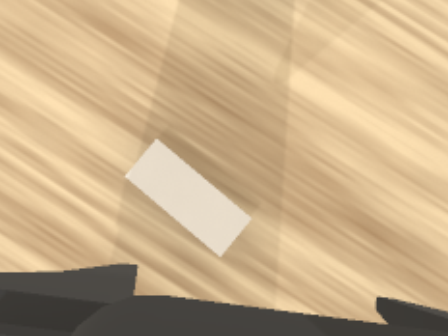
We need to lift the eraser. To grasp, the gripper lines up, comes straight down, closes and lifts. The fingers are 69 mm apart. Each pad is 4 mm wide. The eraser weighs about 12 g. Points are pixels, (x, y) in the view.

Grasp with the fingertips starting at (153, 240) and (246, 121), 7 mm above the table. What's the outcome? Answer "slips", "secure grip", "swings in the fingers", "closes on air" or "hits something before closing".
secure grip
